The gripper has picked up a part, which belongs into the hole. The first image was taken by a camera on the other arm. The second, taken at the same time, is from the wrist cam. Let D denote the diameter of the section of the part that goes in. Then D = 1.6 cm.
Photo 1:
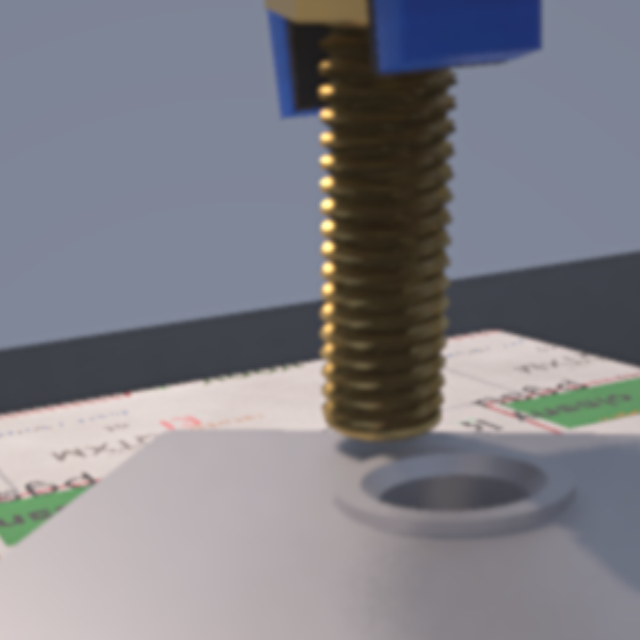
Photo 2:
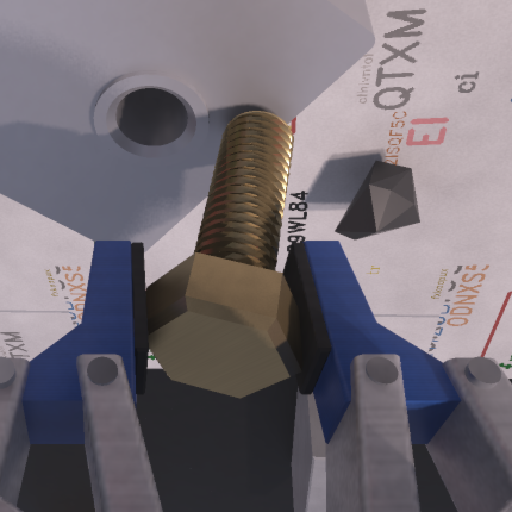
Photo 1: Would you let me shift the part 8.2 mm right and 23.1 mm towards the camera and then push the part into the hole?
No. Tilt the part's back end 3.0° left and 7.6° away from the camera, pivoting on its tip. Then make that move, and push it straight in.
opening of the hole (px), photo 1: (453, 480)
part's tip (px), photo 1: (382, 418)
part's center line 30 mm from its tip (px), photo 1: (386, 180)
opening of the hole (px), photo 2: (150, 123)
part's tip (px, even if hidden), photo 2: (258, 137)
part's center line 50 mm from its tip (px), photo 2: (224, 312)
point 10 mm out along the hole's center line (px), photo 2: (146, 151)
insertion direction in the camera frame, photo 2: [0.13, -0.73, 0.67]
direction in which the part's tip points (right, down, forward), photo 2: [0.27, -0.71, 0.65]
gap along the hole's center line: 1.2 mm
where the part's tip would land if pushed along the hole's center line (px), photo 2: (258, 134)
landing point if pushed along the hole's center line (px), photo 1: (382, 427)
